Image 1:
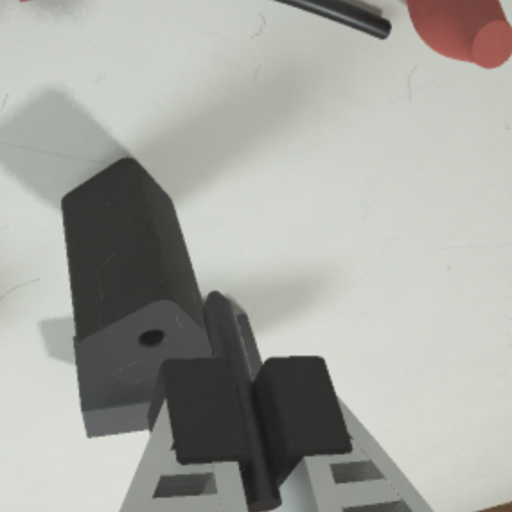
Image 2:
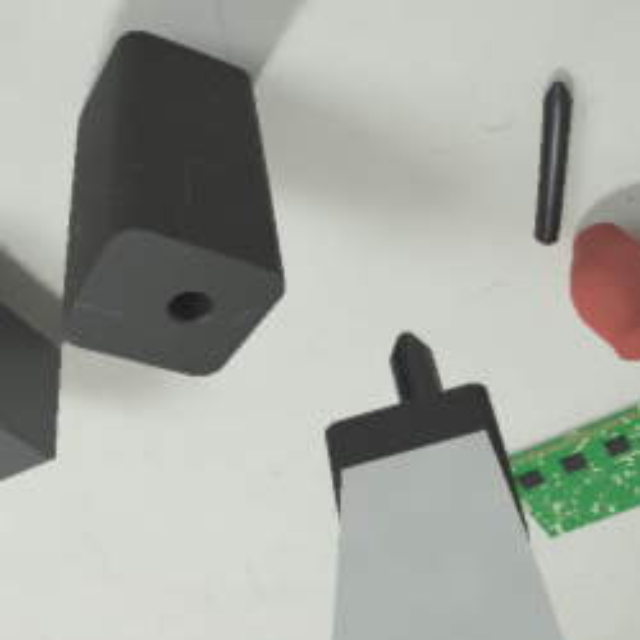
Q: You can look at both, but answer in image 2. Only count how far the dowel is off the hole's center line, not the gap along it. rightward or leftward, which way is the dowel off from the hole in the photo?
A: rightward
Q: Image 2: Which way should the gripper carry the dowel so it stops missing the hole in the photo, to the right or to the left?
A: It should carry it to the left.
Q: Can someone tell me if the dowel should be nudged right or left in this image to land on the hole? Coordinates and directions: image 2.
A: It should be nudged left.
